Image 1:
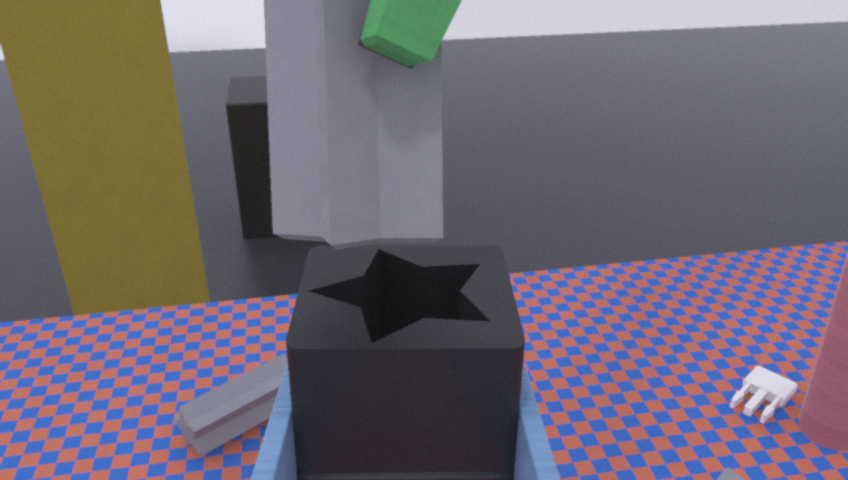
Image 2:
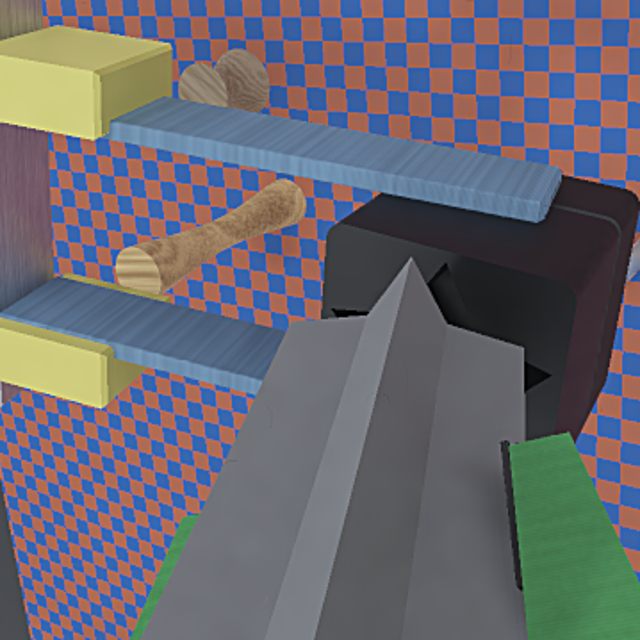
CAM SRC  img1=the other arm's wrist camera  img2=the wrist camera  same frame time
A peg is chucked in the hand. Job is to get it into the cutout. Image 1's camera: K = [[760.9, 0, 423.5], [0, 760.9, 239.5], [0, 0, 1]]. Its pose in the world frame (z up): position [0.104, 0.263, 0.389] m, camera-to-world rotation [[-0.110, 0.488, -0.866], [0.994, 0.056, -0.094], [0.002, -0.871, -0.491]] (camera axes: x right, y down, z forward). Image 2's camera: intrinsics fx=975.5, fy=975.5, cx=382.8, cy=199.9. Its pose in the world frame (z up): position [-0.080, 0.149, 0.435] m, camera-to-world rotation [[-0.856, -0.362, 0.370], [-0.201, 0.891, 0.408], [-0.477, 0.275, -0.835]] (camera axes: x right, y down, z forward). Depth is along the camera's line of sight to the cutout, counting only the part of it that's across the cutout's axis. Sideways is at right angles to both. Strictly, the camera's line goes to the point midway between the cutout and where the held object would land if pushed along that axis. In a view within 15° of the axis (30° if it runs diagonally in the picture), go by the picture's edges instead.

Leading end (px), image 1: (365, 237)
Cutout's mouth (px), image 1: (405, 290)
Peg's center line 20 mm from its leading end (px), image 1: (363, 142)
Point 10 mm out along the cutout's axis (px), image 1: (405, 250)
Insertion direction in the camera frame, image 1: [-0.01, 0.90, 0.44]
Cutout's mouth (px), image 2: (432, 374)
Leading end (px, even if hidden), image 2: (404, 364)
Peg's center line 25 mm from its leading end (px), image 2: (384, 454)
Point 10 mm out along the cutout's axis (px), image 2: (409, 401)
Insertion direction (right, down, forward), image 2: [0.42, -0.30, 0.85]
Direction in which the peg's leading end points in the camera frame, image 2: [0.13, -0.34, 0.93]
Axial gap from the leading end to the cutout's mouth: 13 mm
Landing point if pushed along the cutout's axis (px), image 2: (435, 330)
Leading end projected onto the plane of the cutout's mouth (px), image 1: (366, 291)
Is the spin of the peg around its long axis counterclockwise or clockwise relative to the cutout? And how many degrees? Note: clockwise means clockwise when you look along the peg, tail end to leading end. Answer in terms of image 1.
2° counterclockwise
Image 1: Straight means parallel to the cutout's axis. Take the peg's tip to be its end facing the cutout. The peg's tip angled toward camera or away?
toward
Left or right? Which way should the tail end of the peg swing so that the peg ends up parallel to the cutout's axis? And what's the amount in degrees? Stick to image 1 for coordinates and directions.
0°
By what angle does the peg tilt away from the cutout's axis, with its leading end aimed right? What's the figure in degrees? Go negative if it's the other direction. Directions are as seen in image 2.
-15
